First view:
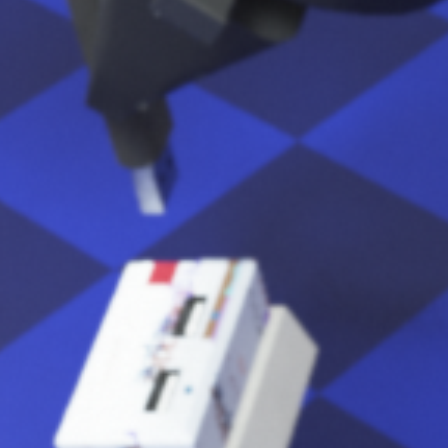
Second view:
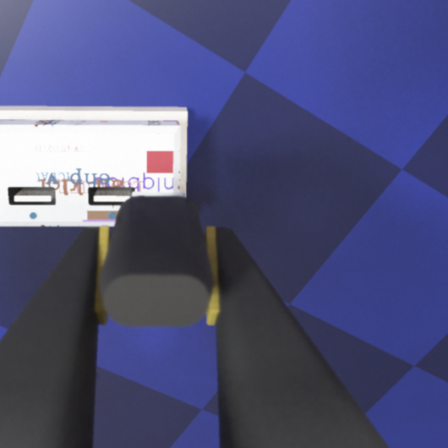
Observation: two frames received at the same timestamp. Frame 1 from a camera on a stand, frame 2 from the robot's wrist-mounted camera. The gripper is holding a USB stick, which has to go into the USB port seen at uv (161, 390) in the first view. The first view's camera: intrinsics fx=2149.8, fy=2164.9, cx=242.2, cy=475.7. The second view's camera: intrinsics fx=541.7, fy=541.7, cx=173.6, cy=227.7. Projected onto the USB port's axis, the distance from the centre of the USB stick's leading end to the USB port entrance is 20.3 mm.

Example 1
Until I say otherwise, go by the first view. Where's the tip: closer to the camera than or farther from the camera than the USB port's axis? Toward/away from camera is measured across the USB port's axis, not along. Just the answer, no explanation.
farther
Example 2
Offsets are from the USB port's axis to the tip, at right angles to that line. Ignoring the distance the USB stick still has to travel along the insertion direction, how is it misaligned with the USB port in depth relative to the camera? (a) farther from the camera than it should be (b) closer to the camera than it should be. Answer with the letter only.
a
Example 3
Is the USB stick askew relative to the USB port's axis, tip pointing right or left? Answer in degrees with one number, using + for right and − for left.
0
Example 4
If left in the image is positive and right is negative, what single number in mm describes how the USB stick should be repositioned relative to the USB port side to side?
+12 mm
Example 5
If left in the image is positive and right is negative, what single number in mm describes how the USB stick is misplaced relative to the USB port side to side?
-12 mm
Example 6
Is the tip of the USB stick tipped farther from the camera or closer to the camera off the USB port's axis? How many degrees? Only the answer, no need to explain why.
farther, 1°
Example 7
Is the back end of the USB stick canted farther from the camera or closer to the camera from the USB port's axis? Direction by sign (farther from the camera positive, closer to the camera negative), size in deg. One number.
-1
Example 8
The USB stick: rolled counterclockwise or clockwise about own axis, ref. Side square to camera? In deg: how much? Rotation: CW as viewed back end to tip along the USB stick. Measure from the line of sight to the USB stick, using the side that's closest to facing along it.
clockwise, 26°
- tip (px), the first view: [161, 194]
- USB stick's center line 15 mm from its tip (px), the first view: [142, 131]
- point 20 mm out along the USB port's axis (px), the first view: [134, 310]
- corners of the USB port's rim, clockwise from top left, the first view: [157, 368], [183, 367], [166, 414], [140, 414]
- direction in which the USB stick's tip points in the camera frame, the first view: [0.22, 0.70, 0.68]
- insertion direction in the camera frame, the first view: [0.23, 0.71, 0.67]
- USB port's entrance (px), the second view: [31, 196]
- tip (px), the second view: [158, 201]
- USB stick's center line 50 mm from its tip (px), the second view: [156, 292]
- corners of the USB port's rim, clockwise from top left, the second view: [7, 186], [55, 186], [56, 205], [8, 205]
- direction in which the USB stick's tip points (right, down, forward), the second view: [-0.02, -0.31, 0.95]
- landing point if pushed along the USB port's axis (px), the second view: [158, 182]
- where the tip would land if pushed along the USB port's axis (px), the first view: [186, 275]
